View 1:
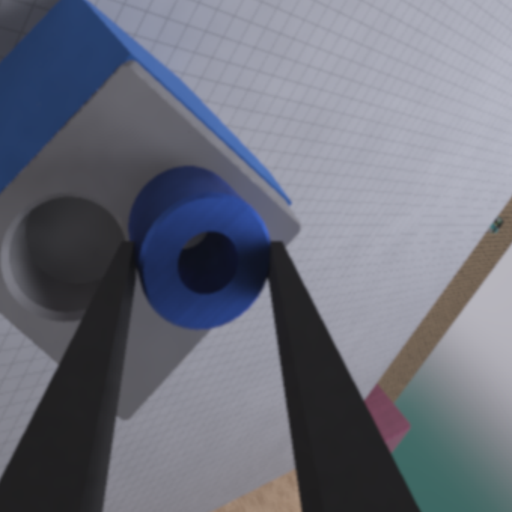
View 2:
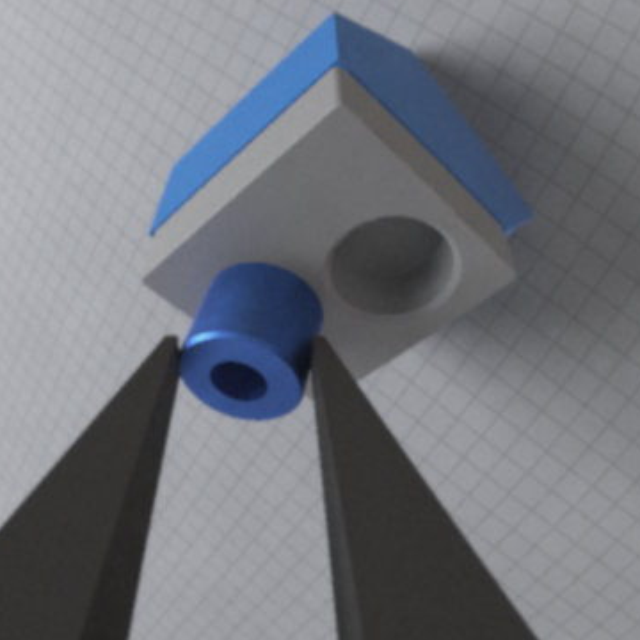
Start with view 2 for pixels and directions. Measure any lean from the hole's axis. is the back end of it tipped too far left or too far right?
left
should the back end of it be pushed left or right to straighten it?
right
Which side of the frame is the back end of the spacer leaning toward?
Left
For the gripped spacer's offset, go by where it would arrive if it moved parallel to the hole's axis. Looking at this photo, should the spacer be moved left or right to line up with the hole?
It should be moved right.
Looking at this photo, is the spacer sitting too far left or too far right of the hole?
It's sitting too far left.
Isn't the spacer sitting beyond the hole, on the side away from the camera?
Yes
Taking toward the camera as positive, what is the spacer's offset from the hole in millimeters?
-9.4 mm
